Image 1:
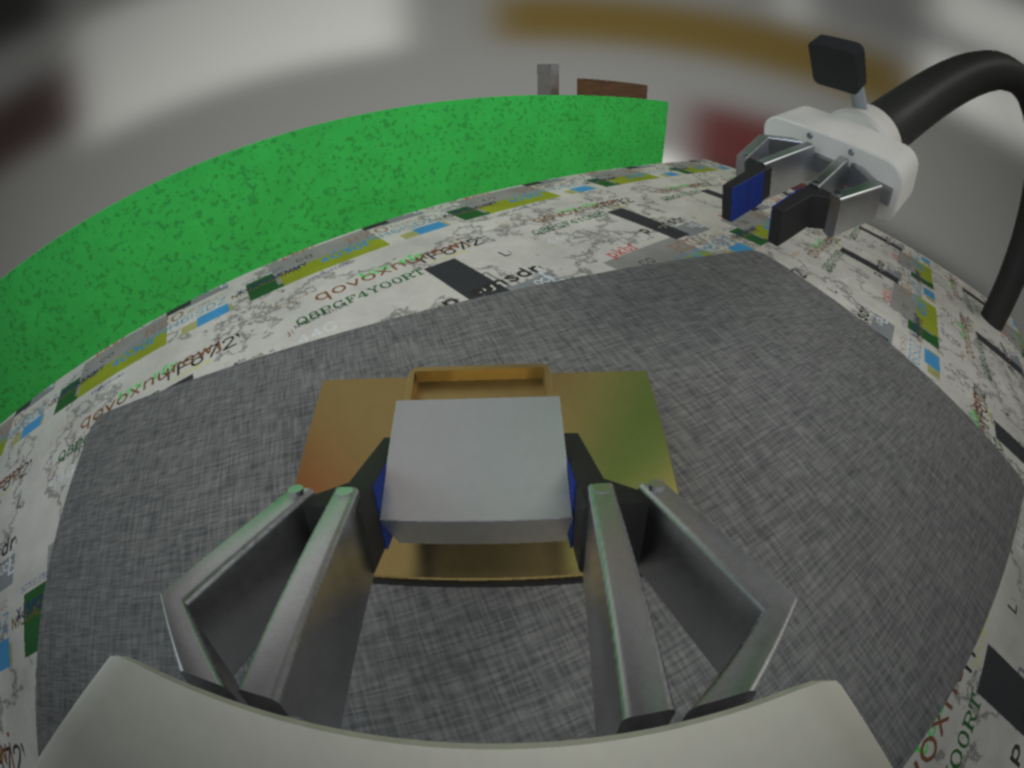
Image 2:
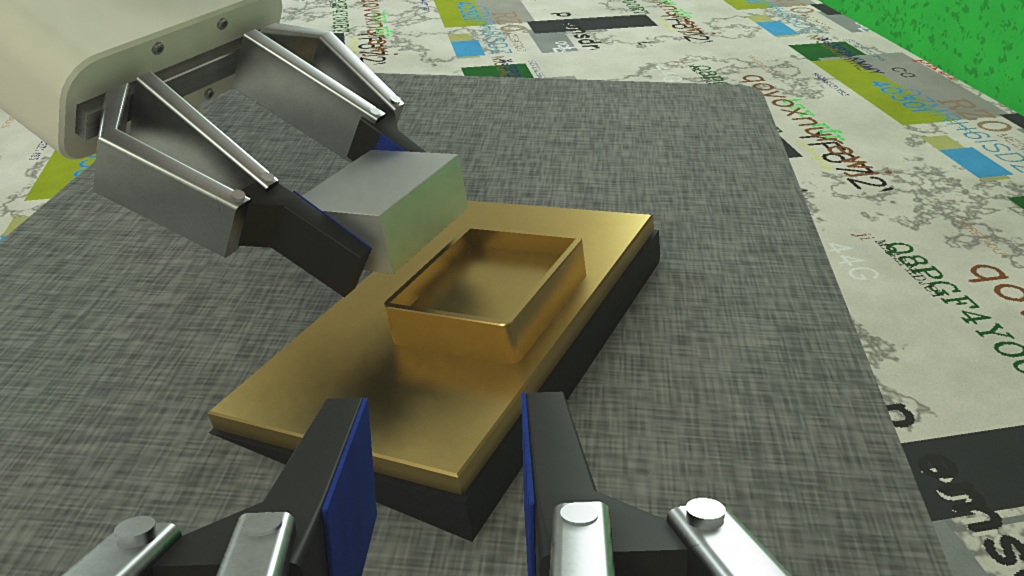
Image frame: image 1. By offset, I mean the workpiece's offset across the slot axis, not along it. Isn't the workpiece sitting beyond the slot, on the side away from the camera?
No

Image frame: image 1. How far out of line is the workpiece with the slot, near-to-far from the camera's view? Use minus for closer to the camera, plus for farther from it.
-40.6 mm

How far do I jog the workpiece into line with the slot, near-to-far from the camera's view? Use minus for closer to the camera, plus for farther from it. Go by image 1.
+40.6 mm
